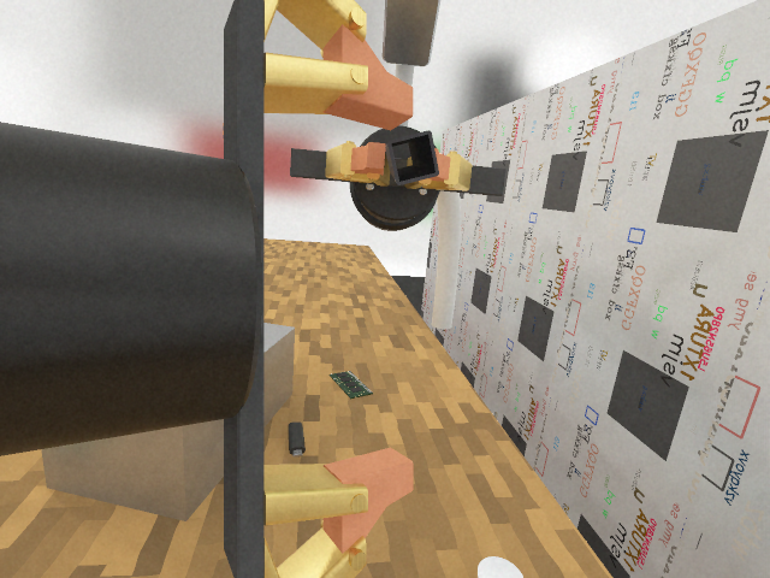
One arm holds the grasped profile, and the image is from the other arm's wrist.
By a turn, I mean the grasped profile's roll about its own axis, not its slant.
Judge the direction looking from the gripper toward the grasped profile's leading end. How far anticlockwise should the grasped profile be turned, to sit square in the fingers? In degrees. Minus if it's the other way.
19
